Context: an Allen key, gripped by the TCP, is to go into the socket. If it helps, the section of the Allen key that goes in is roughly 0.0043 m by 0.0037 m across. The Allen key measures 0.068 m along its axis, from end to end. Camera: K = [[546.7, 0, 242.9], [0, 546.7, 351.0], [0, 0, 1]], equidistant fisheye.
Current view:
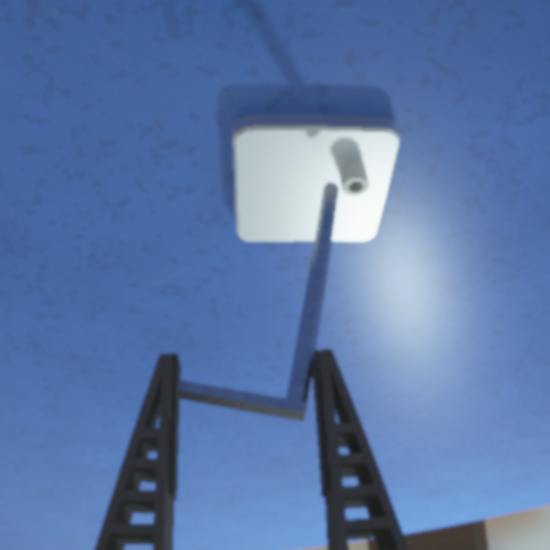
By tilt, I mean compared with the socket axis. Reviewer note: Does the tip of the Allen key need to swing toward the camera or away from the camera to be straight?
The tip needs to swing 6° toward the camera.

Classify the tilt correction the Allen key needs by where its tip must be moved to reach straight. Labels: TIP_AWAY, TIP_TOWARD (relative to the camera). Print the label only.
TIP_TOWARD

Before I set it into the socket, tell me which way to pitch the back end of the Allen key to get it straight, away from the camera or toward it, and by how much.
Away from the camera by 6°

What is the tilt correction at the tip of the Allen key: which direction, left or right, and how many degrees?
Left, 11°

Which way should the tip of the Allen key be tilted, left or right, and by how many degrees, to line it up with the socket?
Left, 11 degrees

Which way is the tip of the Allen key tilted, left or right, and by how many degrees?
Right, 11 degrees

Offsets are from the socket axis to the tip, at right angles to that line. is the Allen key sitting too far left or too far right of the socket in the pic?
too far left

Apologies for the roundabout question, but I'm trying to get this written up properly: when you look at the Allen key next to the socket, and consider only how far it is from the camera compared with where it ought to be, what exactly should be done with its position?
Move it farther from the camera

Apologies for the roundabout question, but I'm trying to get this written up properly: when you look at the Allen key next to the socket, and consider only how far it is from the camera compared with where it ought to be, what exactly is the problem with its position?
It's too close to the camera
